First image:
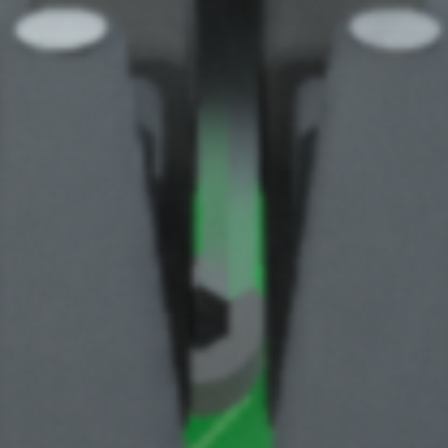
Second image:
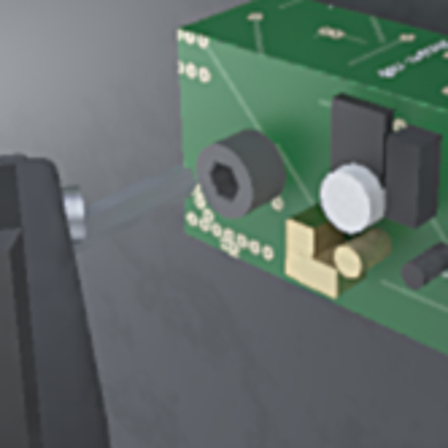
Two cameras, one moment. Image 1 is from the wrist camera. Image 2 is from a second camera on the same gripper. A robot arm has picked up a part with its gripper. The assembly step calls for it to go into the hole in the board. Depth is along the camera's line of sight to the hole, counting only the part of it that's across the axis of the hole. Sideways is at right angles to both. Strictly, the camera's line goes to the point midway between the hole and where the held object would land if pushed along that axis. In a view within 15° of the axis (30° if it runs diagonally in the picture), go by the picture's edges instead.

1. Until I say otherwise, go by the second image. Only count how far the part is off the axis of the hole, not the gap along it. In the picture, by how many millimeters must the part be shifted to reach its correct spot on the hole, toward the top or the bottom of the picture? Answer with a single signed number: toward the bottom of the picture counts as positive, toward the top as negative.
+2.4 mm
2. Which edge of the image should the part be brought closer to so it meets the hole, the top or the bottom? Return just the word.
bottom
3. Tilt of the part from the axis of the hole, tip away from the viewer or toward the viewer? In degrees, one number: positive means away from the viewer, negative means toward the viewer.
1
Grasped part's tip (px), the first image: (229, 272)
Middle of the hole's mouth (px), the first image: (199, 316)
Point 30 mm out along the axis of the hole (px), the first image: (195, 125)
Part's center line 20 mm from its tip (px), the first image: (228, 147)
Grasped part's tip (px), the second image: (186, 179)
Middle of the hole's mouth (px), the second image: (223, 181)
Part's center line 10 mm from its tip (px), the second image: (129, 207)
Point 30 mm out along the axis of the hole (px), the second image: (46, 266)
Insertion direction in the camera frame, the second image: [0.82, -0.28, 0.50]
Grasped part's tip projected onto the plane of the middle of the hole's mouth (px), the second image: (219, 164)
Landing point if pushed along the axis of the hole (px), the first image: (229, 307)
